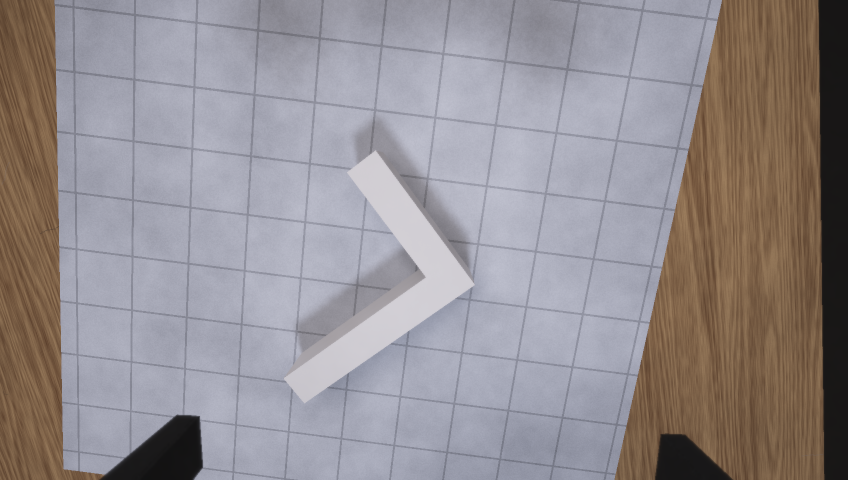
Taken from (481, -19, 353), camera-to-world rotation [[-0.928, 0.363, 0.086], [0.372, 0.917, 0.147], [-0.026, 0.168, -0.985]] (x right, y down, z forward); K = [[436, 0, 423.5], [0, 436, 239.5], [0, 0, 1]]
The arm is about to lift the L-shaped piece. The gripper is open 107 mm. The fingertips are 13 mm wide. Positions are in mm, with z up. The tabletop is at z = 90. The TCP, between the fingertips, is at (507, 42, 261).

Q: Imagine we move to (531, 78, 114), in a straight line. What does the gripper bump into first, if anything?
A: The L-shaped piece
